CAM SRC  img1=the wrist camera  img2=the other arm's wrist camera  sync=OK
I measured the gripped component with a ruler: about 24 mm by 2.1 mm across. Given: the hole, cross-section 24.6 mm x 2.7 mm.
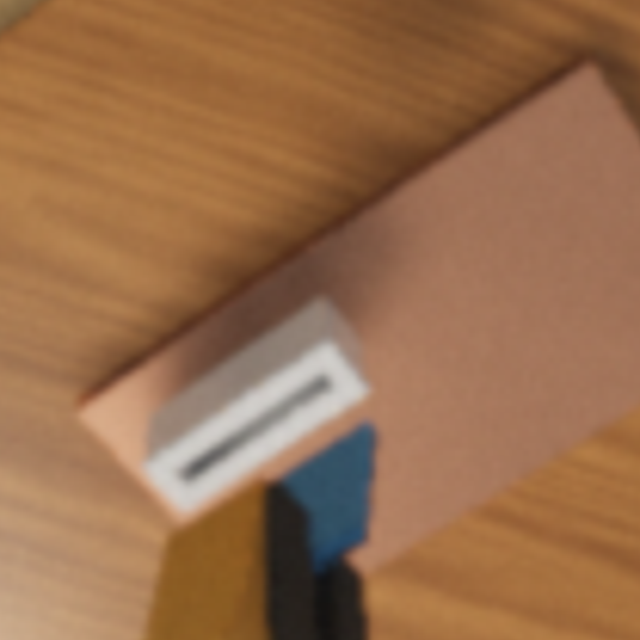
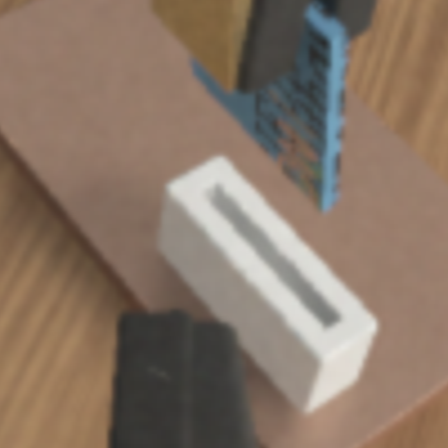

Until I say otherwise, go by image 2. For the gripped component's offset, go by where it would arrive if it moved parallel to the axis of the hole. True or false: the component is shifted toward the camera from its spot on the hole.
False
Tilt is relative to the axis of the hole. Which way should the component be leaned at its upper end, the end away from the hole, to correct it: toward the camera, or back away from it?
Back away from it
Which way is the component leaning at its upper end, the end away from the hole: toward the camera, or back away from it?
Toward the camera
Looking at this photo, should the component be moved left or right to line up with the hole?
It should be moved right.
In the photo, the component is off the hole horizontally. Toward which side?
The left side
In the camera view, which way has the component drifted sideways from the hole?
To the left
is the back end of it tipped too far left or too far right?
left
